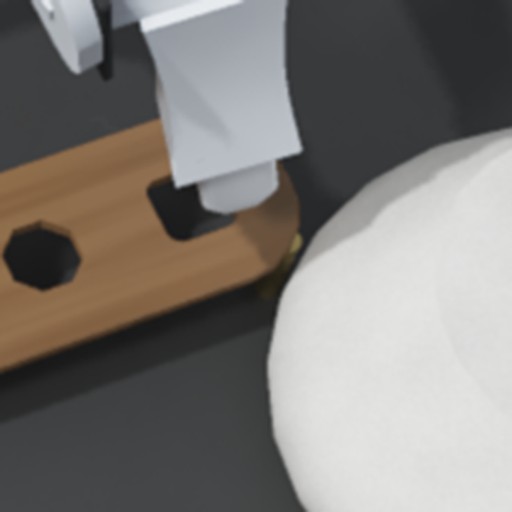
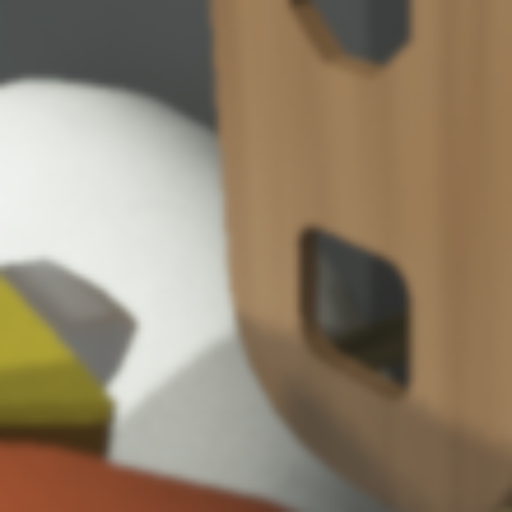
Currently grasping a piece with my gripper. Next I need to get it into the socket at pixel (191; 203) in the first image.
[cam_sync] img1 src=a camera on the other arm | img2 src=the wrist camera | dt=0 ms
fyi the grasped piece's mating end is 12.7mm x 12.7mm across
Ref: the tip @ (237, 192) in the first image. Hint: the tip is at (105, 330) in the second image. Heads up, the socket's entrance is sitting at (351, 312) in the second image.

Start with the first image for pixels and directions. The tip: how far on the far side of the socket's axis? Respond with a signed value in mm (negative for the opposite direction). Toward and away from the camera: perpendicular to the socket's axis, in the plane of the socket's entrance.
-8
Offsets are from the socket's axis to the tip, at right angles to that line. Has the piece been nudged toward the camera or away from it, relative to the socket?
Toward it
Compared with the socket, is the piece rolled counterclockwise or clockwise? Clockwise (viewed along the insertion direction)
Clockwise
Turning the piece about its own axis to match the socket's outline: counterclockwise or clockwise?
Counterclockwise
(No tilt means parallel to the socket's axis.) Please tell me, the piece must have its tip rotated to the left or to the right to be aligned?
To the left.
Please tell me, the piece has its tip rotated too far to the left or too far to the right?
Too far to the right.
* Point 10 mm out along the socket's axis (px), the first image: (201, 169)
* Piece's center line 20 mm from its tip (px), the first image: (226, 115)
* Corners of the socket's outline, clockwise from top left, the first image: (140, 184), (209, 160), (243, 221), (173, 246)
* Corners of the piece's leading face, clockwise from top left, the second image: (93, 278), (142, 320), (117, 381), (70, 338)
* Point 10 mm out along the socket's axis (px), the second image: (253, 348)
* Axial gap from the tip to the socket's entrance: 18 mm
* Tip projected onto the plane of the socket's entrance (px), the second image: (270, 270)
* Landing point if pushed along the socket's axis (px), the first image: (217, 251)
